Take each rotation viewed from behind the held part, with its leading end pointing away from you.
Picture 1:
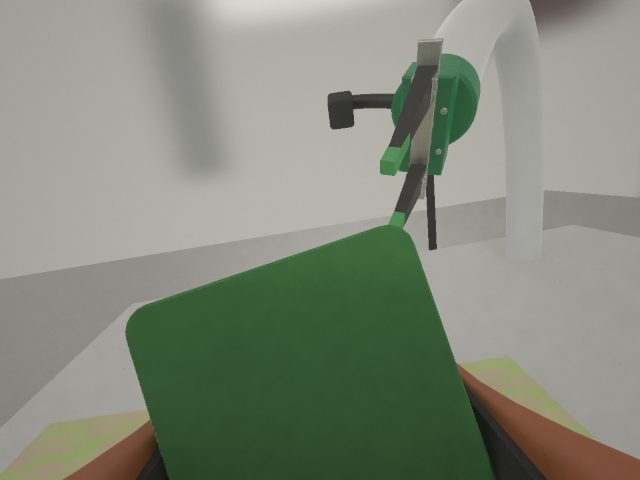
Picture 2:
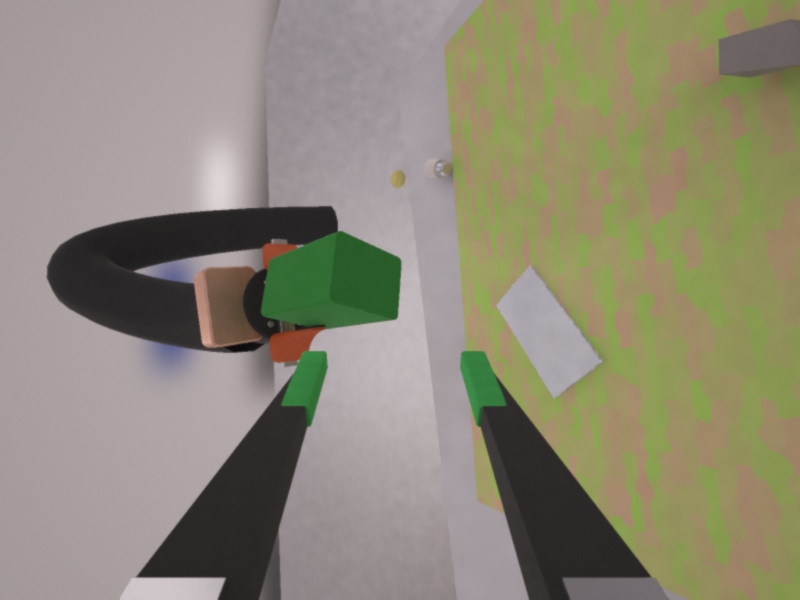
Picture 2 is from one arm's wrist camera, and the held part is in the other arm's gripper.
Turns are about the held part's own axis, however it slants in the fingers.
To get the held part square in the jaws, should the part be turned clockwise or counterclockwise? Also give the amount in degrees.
clockwise, 14.7 degrees
